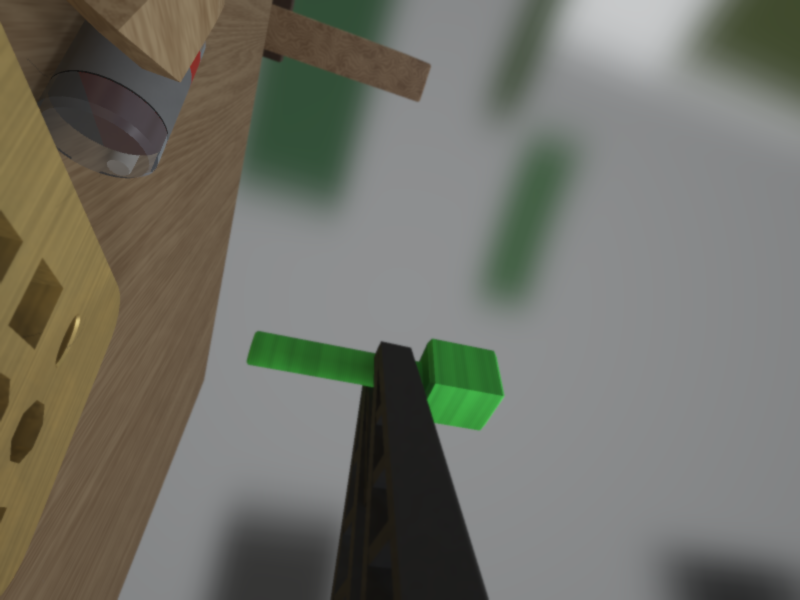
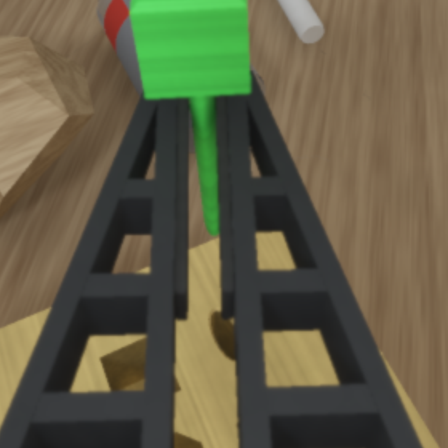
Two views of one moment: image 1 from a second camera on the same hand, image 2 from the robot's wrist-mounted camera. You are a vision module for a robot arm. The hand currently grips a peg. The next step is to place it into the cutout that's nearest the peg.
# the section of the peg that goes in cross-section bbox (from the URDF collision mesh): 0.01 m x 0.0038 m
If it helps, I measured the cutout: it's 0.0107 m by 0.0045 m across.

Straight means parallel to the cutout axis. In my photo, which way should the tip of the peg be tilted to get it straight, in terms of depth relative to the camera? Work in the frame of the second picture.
Toward the camera

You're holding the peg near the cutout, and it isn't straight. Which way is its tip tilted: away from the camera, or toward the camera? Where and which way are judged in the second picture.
away

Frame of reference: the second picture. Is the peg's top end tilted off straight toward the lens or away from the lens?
Toward the lens, 2 degrees.

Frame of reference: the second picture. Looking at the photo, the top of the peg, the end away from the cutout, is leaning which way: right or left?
left

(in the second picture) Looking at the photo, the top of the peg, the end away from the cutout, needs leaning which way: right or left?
right

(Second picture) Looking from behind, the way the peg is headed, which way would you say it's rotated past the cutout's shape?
Clockwise.

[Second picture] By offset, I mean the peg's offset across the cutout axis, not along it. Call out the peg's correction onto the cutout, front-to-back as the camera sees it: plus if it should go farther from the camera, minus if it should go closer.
-5.7 mm

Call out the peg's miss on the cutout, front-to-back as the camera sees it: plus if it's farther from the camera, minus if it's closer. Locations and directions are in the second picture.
+5.7 mm

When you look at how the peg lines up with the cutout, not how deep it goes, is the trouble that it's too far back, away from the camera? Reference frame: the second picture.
Yes

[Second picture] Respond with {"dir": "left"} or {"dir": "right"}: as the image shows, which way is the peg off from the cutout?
{"dir": "left"}
